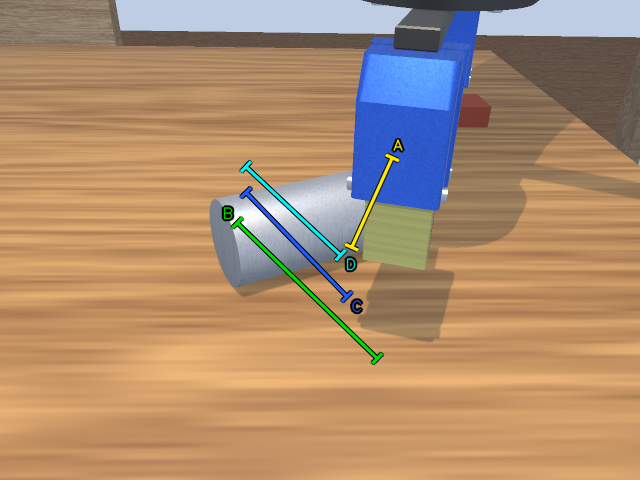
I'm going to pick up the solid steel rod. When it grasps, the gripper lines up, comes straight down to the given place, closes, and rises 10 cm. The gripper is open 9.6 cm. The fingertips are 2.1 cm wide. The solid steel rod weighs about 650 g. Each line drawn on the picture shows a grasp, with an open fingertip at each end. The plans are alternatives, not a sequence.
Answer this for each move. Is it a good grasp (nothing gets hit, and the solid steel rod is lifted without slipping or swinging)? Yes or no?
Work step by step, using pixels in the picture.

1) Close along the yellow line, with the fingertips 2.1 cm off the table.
Open fingertips: (351, 247) and (392, 157)
Way in: clear.
The fingers overlap it by 1.7 cm from their tips.
They meet a corner or a slope.
That's too steep for friction to hold.
Answer: No

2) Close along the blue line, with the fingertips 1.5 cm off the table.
Open fingertips: (246, 192) and (346, 296)
Way in: clear.
The fingers overlap it by 2.3 cm from their tips.
Width at the pads: 3.7 cm
Once gripped, the pads press on it head-on.
Weight: about 650 g
Center of mass: (306, 223), 0.9 cm horizontally from the middle of where it's gripped
The pads can hold that.
Answer: Yes

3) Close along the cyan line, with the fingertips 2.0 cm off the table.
Open fingertips: (245, 166) and (340, 255)
Way in: clear.
The fingers overlap it by 1.7 cm from their tips.
Width at the pads: 3.6 cm
Once gripped, the pads press on it about 10° from head-on.
Weight: about 650 g
Center of mass: (306, 223), 0.1 cm horizontally from the middle of where it's gripped
The pads can hold that.
Answer: Yes
